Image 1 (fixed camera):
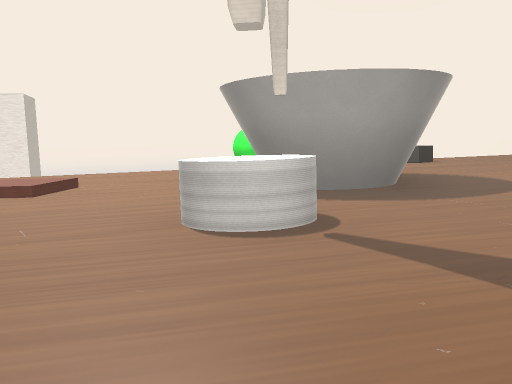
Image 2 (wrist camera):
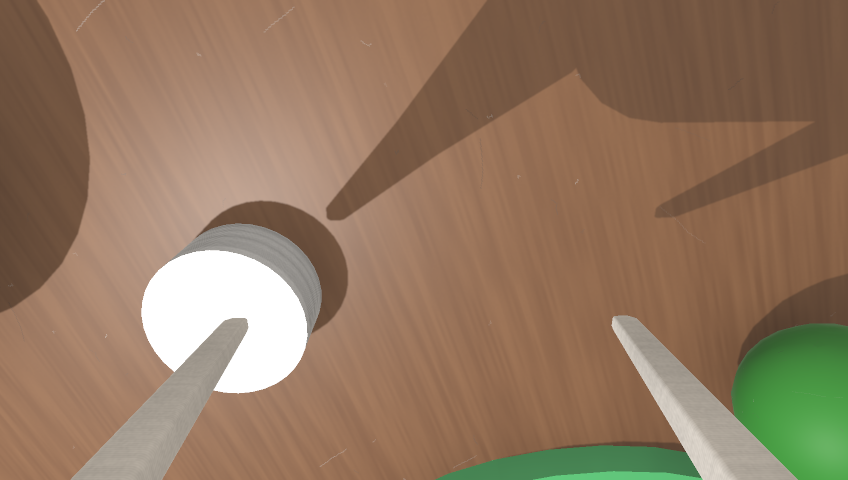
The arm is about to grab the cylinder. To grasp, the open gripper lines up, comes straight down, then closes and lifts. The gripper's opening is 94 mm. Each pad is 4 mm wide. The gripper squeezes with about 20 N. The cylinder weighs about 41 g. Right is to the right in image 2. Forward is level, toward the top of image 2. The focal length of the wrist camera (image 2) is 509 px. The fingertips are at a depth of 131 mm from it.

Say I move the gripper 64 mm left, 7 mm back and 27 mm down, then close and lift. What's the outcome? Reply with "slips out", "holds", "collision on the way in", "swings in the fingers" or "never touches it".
holds
